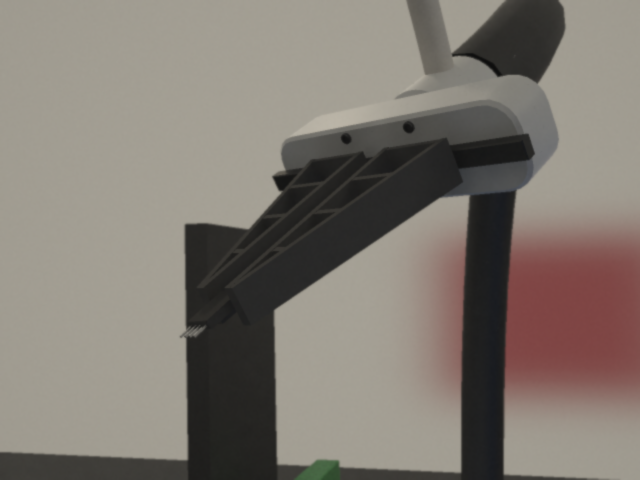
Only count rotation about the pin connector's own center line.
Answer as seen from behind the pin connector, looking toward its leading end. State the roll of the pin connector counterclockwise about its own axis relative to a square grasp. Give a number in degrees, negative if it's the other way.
-4
